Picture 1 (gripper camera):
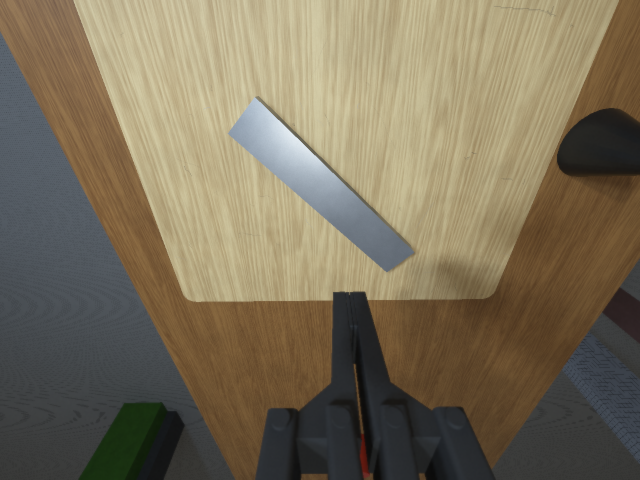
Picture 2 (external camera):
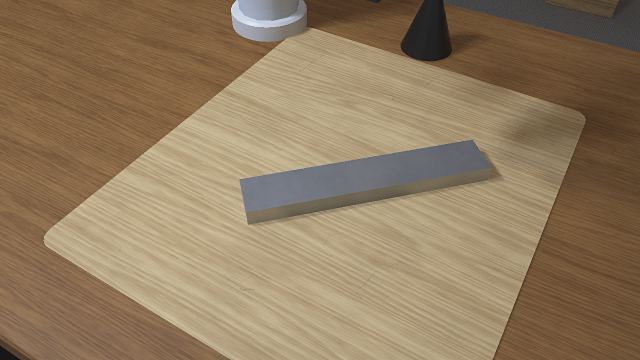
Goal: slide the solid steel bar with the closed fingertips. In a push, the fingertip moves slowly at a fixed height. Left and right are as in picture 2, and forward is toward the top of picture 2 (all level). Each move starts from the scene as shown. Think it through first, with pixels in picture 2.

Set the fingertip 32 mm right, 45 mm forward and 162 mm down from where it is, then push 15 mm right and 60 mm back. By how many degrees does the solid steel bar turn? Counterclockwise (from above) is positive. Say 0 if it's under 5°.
Center of mass: (366, 179)
Path: (386, 141) to (410, 188)
Looking along the push, its line passes 33 mm left of the center of mass.
Pushing on the left turns it clockwise.
Answer: -24

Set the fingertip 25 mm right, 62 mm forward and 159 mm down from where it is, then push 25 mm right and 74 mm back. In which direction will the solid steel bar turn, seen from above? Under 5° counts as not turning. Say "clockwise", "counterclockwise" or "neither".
Center of mass: (366, 179)
Path: (377, 126) to (414, 183)
Looking along the push, its line passes 36 mm left of the center of mass.
Pushing on the left turns it clockwise.
Answer: clockwise
